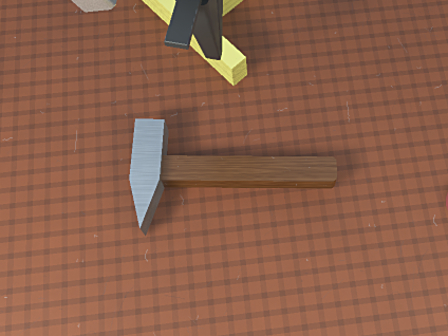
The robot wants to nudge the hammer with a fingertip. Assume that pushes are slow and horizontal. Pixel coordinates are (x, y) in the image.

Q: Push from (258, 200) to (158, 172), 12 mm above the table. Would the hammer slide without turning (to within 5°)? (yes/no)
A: no
